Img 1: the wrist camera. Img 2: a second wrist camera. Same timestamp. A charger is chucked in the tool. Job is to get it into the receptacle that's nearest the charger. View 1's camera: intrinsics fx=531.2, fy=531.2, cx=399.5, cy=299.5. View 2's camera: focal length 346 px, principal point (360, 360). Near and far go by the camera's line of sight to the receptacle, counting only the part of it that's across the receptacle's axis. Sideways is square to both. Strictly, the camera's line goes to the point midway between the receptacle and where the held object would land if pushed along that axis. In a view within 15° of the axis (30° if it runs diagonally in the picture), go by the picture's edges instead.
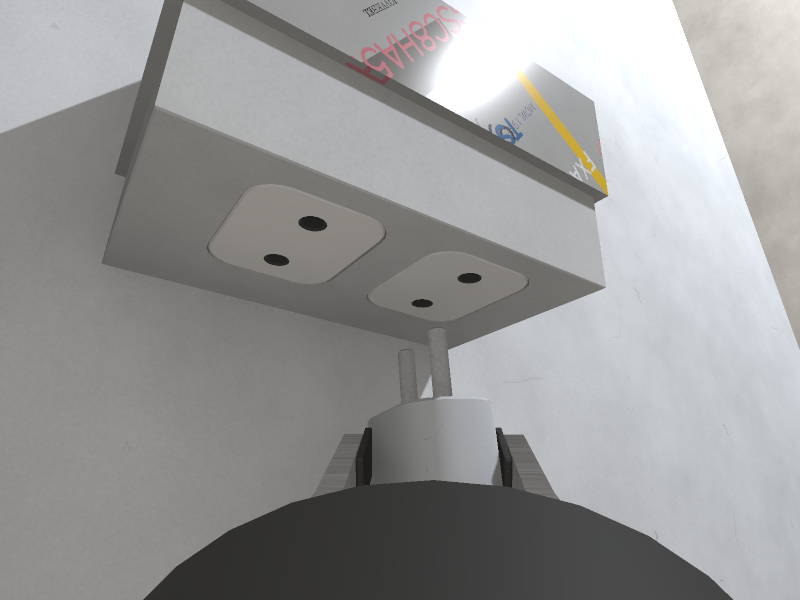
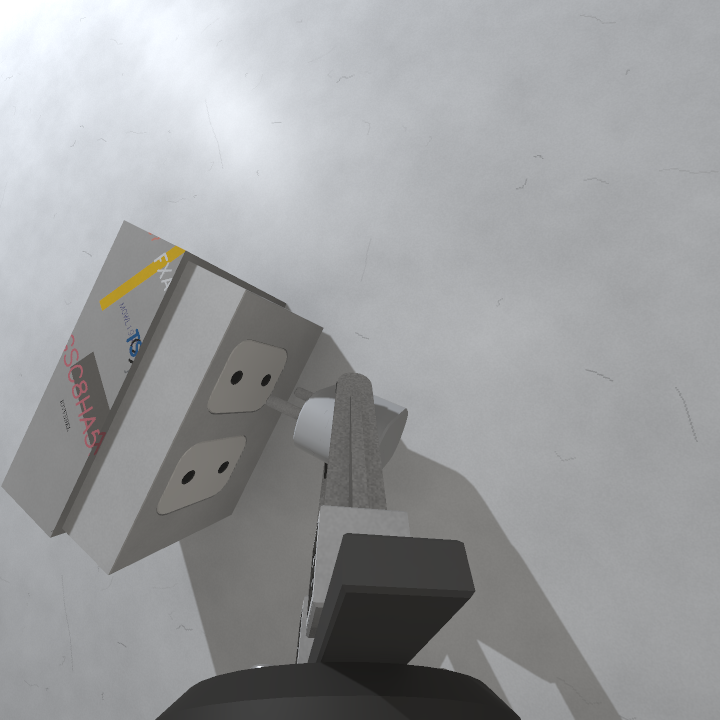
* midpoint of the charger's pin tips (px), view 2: (283, 395)
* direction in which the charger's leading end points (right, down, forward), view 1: [-0.07, -0.93, 0.35]
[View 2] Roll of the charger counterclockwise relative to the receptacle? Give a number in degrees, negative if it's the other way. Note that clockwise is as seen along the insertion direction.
12
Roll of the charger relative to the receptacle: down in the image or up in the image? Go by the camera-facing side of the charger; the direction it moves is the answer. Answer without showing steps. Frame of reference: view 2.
down
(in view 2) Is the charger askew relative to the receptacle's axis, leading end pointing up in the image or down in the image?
down
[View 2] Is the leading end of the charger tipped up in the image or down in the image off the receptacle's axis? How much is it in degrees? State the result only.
down, 6 degrees
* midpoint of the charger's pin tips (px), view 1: (420, 340)
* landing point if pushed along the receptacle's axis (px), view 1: (420, 301)
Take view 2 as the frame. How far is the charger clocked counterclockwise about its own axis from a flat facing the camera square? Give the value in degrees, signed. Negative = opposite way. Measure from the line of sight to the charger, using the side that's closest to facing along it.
23
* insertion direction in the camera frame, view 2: [-0.84, -0.44, 0.31]
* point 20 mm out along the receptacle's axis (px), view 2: (293, 403)
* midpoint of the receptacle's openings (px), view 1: (444, 291)
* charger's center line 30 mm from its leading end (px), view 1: (430, 464)
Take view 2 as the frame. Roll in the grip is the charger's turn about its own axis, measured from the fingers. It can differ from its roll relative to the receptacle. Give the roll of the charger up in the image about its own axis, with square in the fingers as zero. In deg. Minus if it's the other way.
25
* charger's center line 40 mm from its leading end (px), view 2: (373, 436)
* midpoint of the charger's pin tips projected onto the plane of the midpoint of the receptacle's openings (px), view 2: (263, 382)
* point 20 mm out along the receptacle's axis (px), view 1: (445, 369)
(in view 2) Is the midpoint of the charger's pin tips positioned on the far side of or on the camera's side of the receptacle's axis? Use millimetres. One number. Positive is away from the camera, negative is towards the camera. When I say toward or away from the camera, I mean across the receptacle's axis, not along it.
8.4
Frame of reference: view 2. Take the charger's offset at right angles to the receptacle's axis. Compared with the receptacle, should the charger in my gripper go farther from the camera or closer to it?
It should go closer to the camera.
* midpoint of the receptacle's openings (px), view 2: (252, 379)
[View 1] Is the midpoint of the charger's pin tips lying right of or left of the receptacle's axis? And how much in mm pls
left, 6.0 mm
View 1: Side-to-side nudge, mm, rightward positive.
6.0 mm
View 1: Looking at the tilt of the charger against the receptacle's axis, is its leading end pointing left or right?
left
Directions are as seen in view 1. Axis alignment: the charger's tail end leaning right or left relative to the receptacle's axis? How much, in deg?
right, 5 degrees
